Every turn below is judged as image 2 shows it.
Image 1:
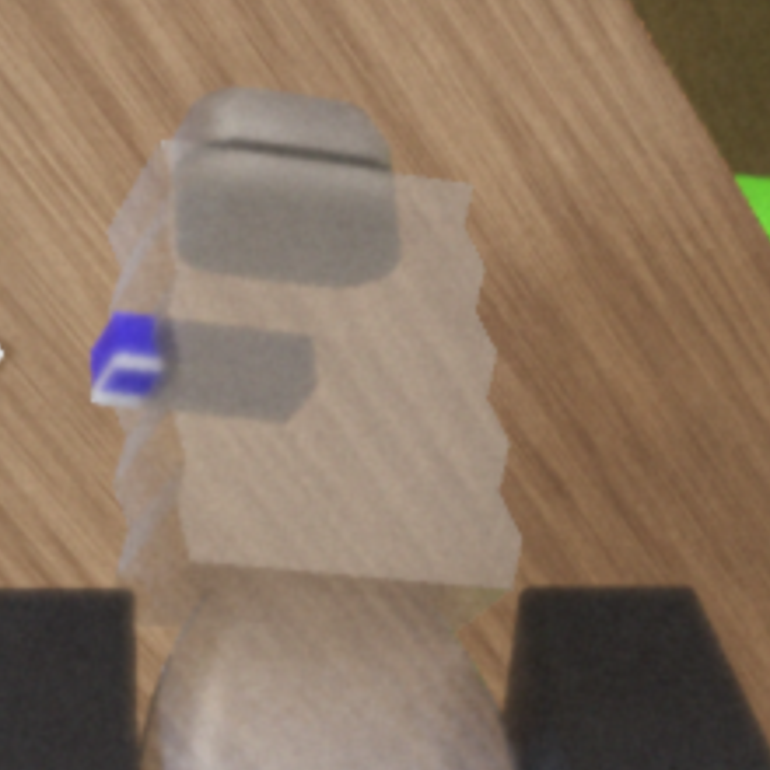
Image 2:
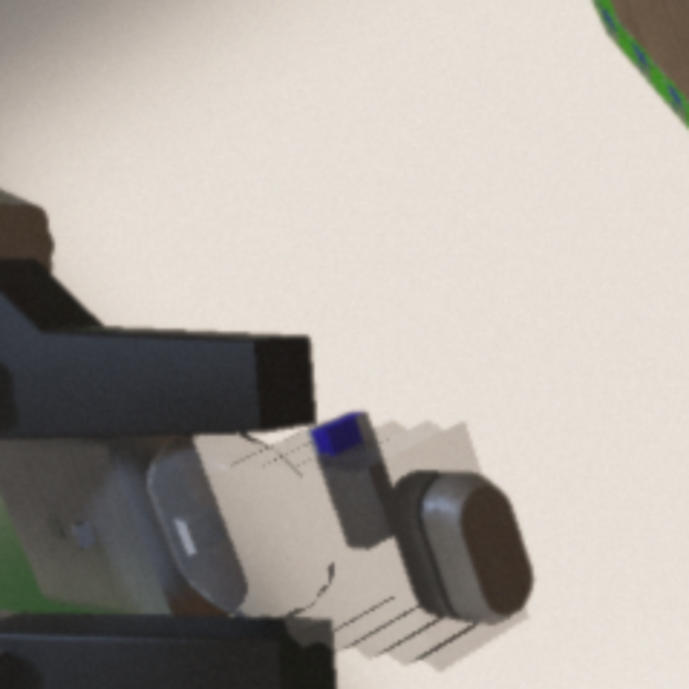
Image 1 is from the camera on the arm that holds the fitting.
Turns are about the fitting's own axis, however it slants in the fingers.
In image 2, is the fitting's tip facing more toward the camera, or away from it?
Toward
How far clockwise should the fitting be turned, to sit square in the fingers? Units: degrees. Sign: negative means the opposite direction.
17
